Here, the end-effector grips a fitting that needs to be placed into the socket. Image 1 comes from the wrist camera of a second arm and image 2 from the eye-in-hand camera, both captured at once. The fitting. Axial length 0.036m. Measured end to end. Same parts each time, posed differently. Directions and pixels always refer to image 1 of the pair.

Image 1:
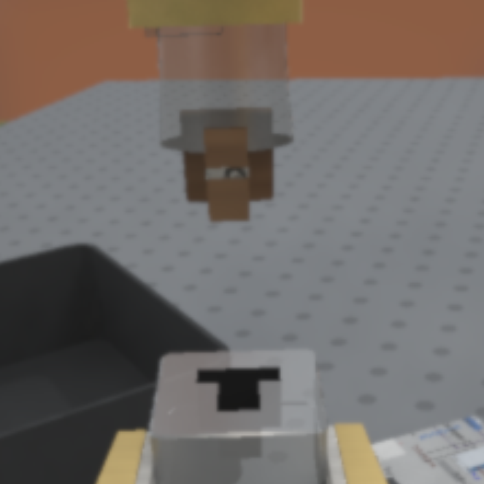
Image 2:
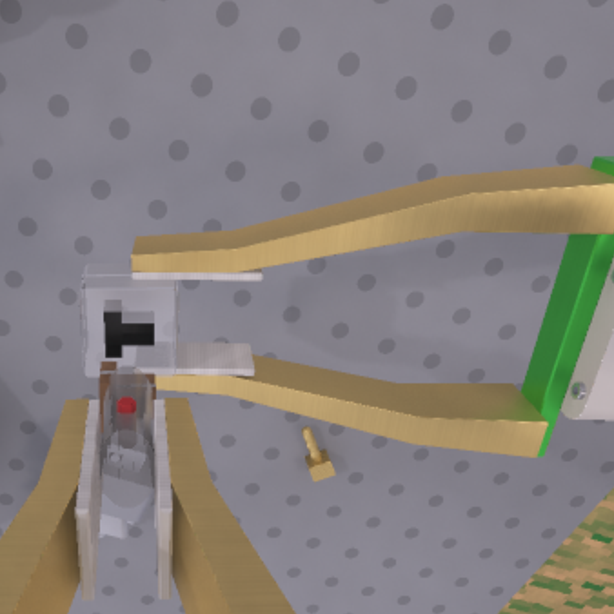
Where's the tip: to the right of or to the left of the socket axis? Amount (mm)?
0 mm
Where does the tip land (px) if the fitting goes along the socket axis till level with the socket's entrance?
x=238, y=388

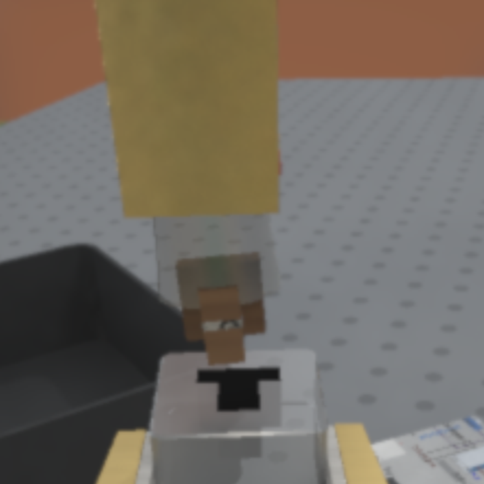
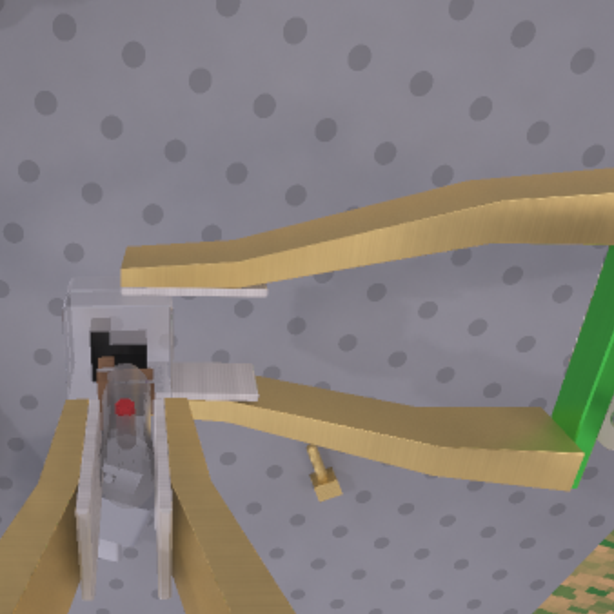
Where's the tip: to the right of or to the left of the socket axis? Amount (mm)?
2 mm left
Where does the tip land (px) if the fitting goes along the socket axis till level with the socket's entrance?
x=229, y=395

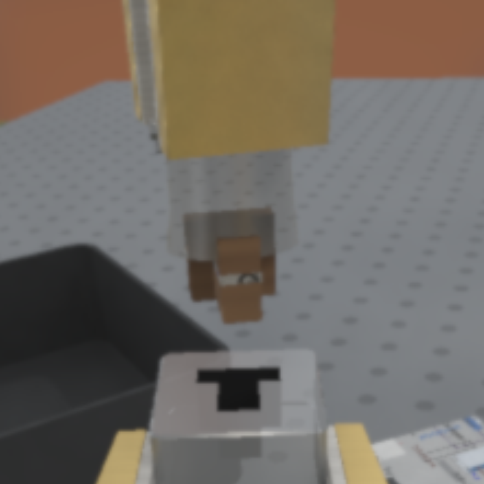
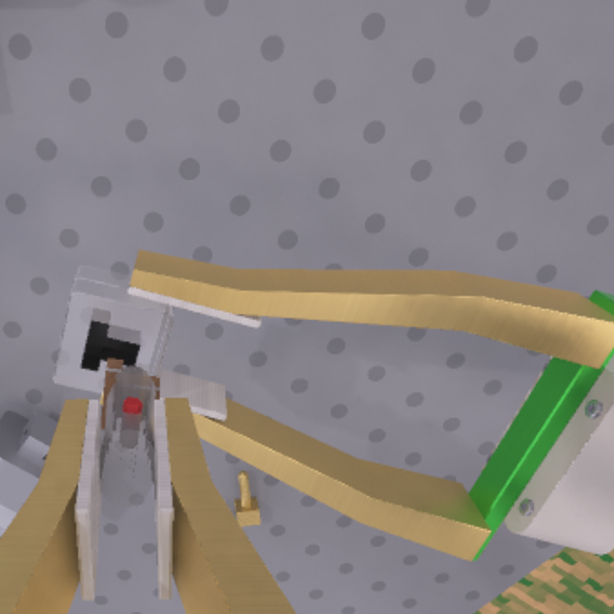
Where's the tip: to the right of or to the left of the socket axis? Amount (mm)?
0 mm
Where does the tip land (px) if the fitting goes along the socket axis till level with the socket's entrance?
x=241, y=406

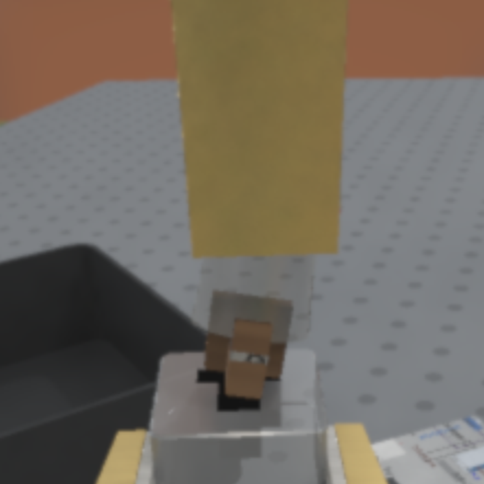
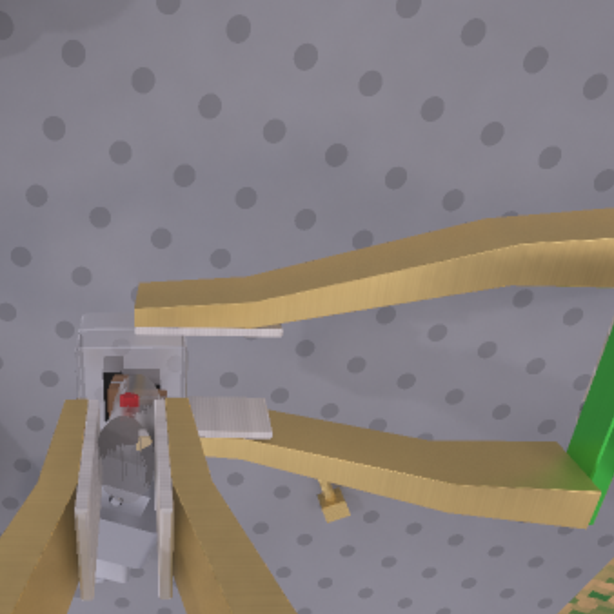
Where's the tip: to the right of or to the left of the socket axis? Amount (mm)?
1 mm right
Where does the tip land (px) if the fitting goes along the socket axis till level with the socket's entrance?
x=243, y=395

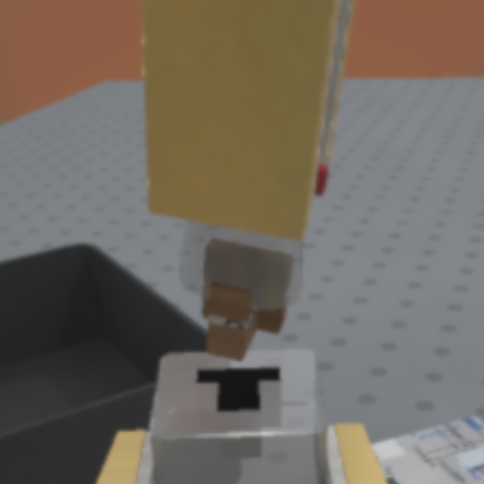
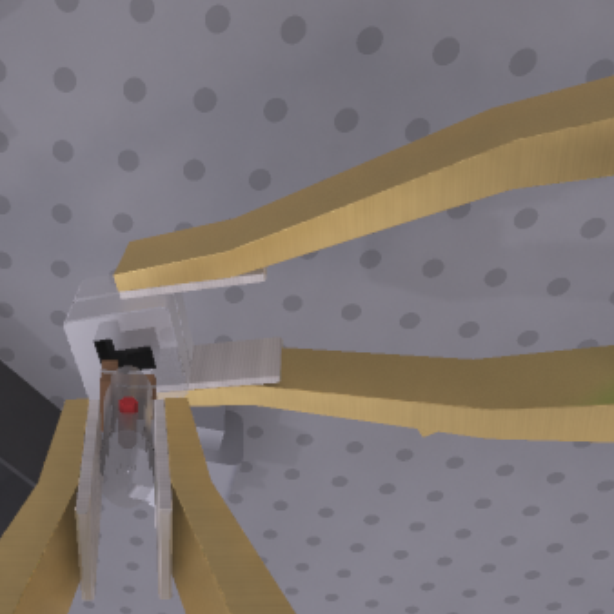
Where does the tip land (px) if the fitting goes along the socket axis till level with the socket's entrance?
x=238, y=394

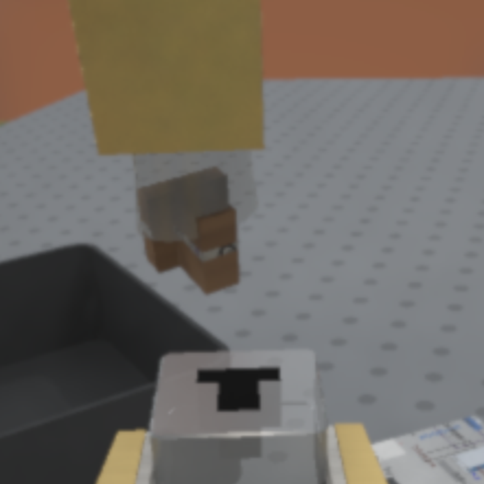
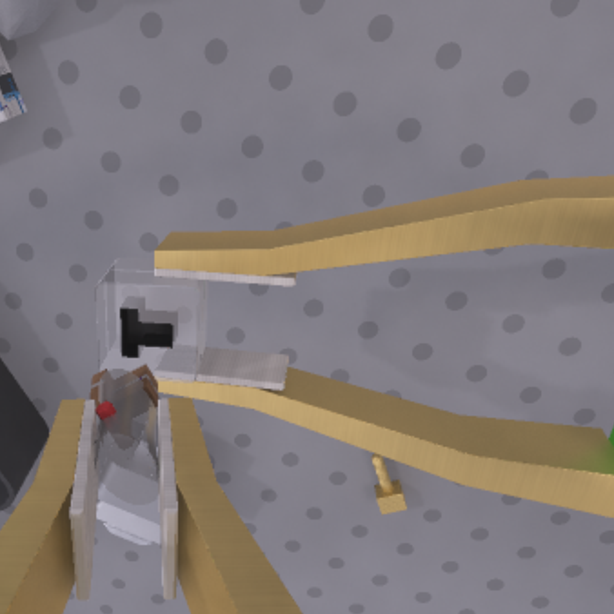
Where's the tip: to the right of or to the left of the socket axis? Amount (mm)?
4 mm left
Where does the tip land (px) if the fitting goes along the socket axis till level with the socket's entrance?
x=211, y=387
